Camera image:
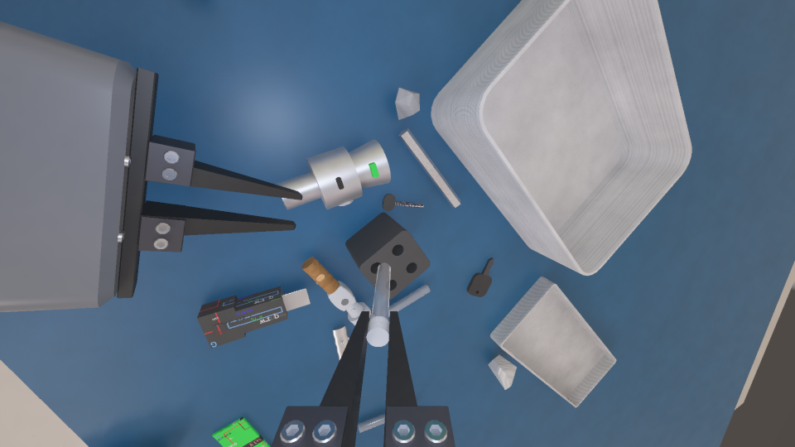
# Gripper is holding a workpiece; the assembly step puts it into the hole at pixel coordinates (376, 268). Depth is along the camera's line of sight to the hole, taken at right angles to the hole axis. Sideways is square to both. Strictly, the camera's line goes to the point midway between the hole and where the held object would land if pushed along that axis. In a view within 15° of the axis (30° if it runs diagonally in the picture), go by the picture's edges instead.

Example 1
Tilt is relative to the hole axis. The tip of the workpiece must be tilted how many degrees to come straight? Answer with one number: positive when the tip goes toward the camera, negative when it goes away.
+12°
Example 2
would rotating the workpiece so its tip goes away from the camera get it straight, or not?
no
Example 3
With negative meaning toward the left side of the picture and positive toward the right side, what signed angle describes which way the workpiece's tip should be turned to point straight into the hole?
-18°
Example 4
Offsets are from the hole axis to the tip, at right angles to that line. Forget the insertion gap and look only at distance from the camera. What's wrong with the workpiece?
Too close to the camera.
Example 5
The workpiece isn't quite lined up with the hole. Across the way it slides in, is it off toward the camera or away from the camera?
toward
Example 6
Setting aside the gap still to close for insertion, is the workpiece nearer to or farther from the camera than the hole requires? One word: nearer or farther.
nearer
